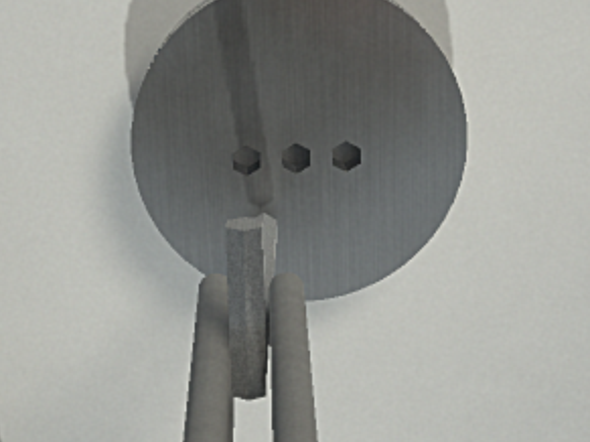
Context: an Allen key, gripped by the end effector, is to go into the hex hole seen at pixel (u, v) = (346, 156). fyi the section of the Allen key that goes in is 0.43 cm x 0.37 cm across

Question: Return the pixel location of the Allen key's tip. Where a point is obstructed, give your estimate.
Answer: (263, 226)
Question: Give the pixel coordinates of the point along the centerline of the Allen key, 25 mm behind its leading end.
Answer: (257, 291)
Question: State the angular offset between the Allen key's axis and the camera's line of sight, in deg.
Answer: 19.1 deg
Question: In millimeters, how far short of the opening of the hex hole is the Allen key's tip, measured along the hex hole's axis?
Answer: 3.0 mm
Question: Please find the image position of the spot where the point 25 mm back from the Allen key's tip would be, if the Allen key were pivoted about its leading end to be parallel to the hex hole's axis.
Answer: (264, 289)
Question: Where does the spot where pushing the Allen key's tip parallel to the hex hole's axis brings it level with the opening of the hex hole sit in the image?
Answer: (263, 219)
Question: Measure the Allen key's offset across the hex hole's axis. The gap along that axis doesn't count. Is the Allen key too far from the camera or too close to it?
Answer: Too far from the camera, by 8.0 mm.
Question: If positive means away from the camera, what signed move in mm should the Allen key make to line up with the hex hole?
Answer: -8.0 mm
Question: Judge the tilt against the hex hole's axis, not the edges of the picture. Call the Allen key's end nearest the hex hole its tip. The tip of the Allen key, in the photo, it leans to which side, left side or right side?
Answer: right
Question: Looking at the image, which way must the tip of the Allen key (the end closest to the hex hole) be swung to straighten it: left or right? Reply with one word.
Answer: left
